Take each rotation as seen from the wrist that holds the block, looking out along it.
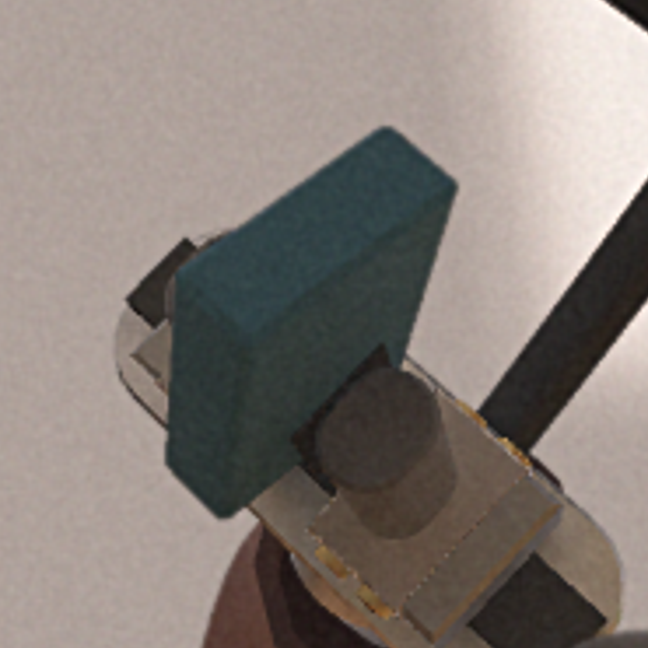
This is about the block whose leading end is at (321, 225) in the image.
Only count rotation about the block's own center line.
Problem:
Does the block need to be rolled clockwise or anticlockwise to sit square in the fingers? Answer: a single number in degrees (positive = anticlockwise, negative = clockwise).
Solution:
-1.9
